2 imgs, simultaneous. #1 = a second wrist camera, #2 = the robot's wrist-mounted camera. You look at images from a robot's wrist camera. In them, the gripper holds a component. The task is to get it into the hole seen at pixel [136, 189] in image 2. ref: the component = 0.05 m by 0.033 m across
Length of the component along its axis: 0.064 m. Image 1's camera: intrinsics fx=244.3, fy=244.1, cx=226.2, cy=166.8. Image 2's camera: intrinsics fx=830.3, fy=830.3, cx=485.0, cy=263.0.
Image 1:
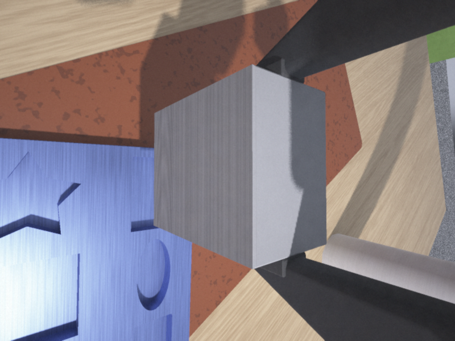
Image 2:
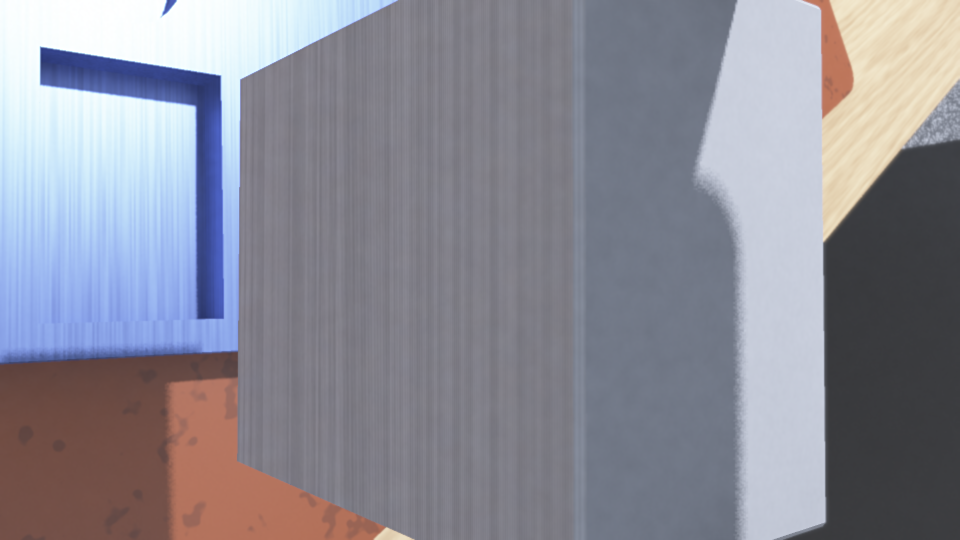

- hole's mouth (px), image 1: (156, 193)
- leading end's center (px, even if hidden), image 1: (186, 169)
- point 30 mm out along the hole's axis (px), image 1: (174, 198)
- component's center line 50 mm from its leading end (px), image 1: (260, 167)
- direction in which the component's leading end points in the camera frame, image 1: [-0.62, 0.02, 0.79]
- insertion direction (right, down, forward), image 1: [-0.61, -0.03, 0.79]
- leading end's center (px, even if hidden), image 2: (348, 270)
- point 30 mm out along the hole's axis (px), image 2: (189, 165)
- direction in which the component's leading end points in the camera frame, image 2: [-0.62, 0.02, 0.79]
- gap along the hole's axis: 64.2 mm
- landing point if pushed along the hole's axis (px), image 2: (192, 290)
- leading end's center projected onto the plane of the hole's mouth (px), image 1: (142, 165)

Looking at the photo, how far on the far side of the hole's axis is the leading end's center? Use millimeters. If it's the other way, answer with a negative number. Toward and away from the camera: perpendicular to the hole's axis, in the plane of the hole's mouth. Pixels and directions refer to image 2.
4.2

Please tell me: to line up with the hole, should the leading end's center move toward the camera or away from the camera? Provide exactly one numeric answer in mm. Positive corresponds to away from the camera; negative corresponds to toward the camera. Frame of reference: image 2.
-4.2

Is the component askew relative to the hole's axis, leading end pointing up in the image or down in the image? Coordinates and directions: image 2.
up

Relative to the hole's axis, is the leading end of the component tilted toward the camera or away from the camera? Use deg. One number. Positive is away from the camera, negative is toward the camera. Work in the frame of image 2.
1
